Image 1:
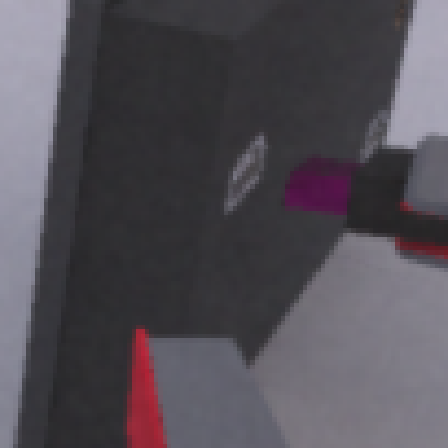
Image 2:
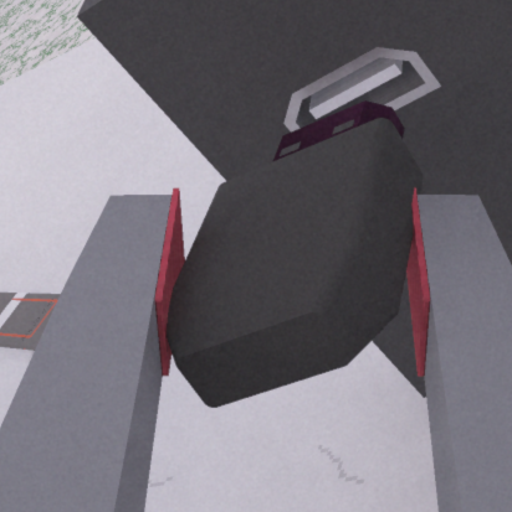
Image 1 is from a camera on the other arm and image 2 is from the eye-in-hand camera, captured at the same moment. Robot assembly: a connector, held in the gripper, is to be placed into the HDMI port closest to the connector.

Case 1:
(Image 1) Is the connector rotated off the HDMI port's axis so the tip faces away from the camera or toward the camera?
away
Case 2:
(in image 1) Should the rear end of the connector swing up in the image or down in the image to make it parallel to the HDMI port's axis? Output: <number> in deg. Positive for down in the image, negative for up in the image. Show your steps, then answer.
Tip at (298, 179)
10 mm back along its center line: (371, 188)
If it were straight, that would be at (370, 196)
The difference has a component of 7.9 px up in the image
At about 7.47 px/mm, that's 7.9 / 7.47 = 1.1 mm
Its rear end leans asin(1.1 / 10) = 6° that way, so its tip points down in the image
So: 6
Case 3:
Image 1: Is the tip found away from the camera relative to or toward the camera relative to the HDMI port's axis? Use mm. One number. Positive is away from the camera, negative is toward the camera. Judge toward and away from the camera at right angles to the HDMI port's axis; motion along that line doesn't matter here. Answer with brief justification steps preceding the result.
Image 1: tip at (298, 179), HDMI port at (246, 171)
Image 2: tip at (334, 134), HDMI port at (354, 96)
Let g be the gap along the axis, d the offset away from image 1's camera, and s the offset downward in image 1
s ≈ -0.7 mm
In image 1 it looks 7.1 mm out along the axis: 0.98 g + 0.21 d = 7.1
In image 2 it looks -1.5 mm across the axis (right is positive): 0.95 d + 0.33 s = -1.5
Solving: g = 7.5 mm, d = -1.3 mm
So: -1.3
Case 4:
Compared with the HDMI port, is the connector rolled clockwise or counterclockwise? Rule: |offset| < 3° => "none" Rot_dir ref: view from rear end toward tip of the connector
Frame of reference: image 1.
clockwise
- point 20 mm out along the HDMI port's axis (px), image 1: (388, 205)
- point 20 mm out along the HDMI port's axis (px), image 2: (340, 213)
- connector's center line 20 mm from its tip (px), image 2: (298, 247)
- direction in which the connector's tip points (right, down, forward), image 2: [0.18, -0.54, 0.82]
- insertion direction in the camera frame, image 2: [0.09, -0.62, 0.78]
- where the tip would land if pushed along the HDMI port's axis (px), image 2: (340, 93)
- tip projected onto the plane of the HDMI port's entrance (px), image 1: (245, 166)
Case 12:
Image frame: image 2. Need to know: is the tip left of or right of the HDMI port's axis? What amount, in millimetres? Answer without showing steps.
1.5 mm left
